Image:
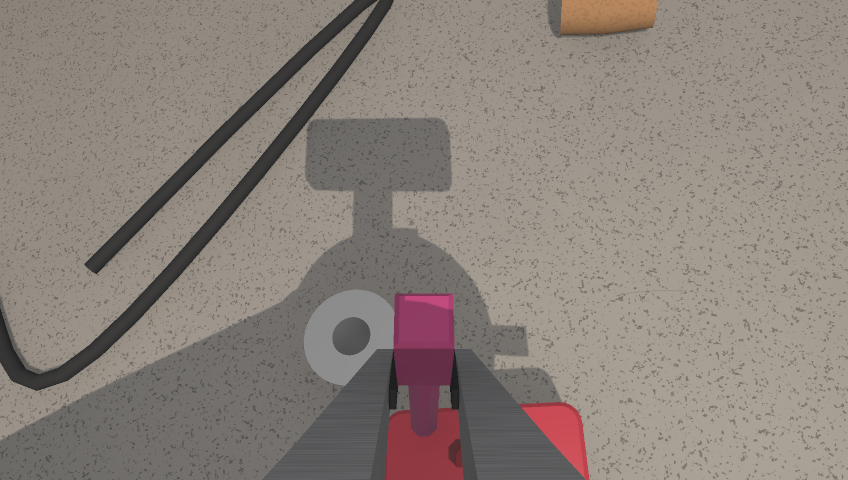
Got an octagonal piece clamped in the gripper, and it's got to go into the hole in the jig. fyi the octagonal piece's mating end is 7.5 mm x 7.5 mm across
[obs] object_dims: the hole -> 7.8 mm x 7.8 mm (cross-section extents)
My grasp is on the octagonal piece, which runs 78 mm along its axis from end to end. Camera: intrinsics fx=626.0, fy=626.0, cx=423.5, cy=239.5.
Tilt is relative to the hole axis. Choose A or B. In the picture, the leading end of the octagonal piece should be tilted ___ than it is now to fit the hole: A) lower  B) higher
B

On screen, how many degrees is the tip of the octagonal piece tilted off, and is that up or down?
5°, down

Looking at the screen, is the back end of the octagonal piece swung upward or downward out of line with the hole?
upward

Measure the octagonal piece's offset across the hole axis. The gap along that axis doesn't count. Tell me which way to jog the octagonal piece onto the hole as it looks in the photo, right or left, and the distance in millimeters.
Right, 10.5 millimeters

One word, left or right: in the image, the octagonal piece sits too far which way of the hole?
left

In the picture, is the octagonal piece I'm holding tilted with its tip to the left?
Yes

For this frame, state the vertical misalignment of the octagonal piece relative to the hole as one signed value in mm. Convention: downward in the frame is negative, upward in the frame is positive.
+7.7 mm

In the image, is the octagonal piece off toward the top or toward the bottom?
Top
